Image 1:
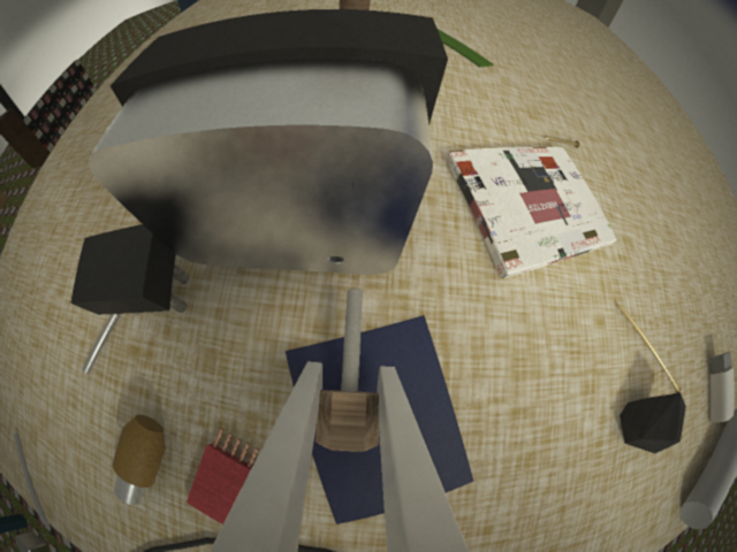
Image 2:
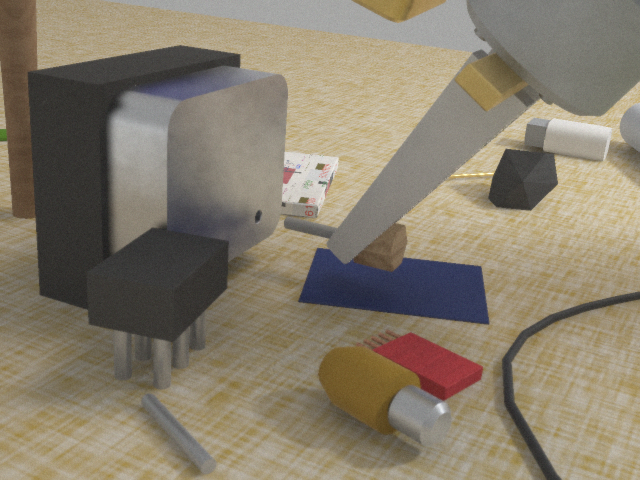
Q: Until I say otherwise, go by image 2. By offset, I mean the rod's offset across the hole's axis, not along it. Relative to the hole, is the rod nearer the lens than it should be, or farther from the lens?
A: Farther

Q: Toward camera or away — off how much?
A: 6 mm away from the camera.
